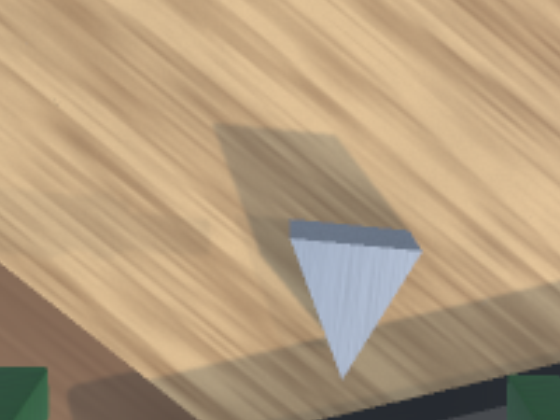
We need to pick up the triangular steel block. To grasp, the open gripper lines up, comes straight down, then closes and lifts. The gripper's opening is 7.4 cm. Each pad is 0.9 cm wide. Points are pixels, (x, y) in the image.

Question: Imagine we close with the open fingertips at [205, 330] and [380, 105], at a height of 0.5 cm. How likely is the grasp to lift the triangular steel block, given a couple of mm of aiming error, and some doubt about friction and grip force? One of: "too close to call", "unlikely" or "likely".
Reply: too close to call
